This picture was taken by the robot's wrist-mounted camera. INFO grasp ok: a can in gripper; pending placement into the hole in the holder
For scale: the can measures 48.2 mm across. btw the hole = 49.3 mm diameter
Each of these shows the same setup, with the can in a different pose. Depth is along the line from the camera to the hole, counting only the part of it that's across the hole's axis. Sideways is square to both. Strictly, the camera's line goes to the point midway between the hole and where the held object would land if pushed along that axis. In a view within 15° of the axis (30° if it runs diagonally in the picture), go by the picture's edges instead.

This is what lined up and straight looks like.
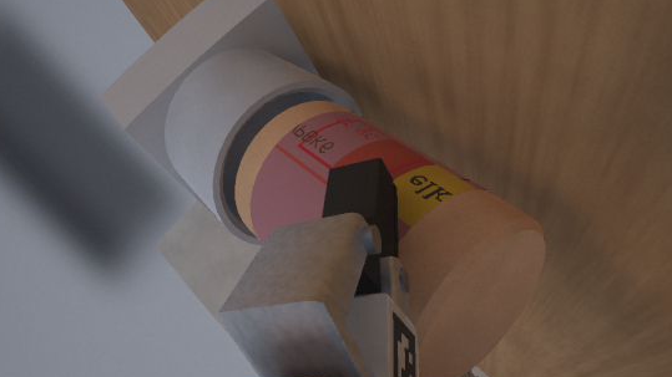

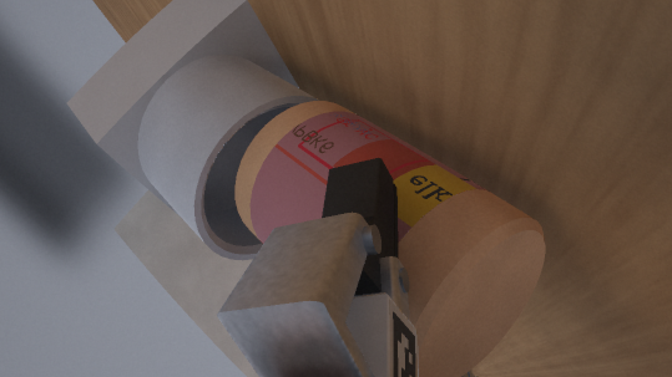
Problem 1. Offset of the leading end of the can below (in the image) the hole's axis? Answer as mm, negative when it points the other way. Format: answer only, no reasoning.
-7
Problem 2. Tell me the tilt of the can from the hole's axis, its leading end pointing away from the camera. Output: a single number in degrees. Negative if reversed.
6

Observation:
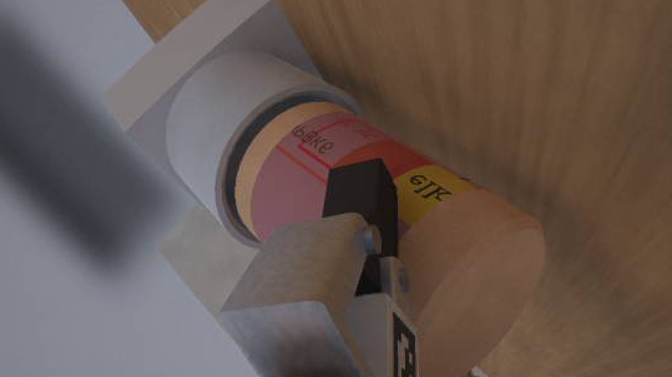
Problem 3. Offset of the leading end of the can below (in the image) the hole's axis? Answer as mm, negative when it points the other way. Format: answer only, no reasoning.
0
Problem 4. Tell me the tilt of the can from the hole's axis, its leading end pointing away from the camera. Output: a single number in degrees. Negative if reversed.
0

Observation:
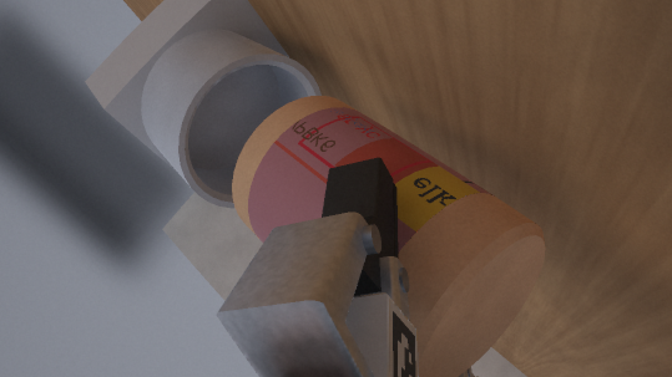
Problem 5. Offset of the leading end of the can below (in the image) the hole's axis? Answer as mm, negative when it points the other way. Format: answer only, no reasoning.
0
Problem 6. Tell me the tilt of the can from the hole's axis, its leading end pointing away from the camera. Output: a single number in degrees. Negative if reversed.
-3

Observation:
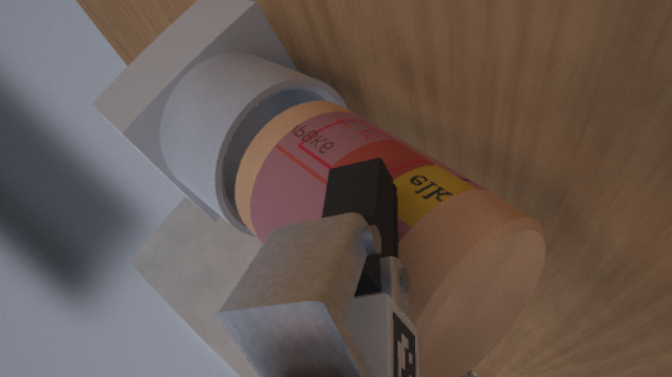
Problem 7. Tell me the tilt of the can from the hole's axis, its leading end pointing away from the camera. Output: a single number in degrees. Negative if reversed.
3

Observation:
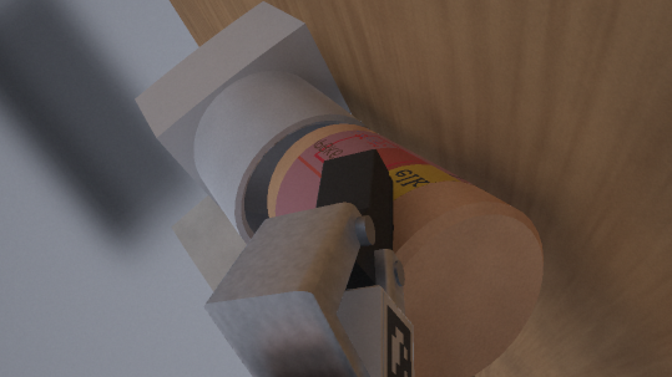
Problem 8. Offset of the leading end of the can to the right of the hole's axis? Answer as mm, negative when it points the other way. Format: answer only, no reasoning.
5
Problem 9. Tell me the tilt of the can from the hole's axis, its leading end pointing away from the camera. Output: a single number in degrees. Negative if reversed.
17

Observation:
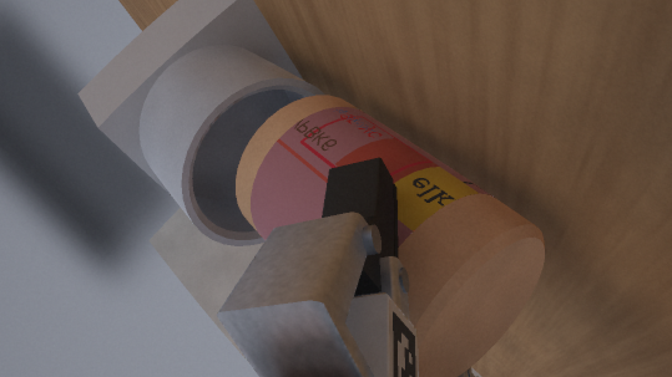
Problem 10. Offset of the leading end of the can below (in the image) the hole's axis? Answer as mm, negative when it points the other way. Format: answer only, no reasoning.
-7
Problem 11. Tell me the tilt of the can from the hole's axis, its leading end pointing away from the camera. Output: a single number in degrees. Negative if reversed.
-1

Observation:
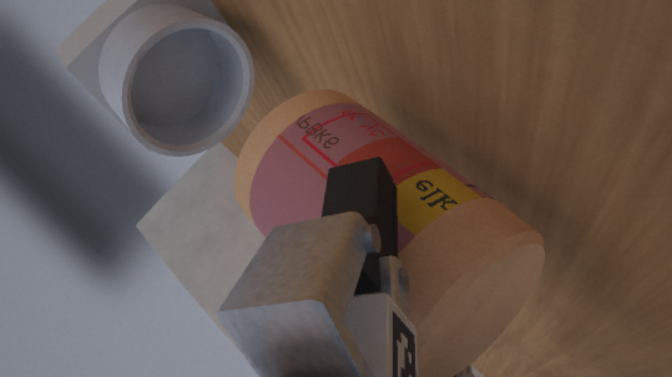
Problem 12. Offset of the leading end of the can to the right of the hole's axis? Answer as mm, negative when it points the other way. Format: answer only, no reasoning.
8
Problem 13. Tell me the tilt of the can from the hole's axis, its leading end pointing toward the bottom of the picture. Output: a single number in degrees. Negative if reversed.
-5
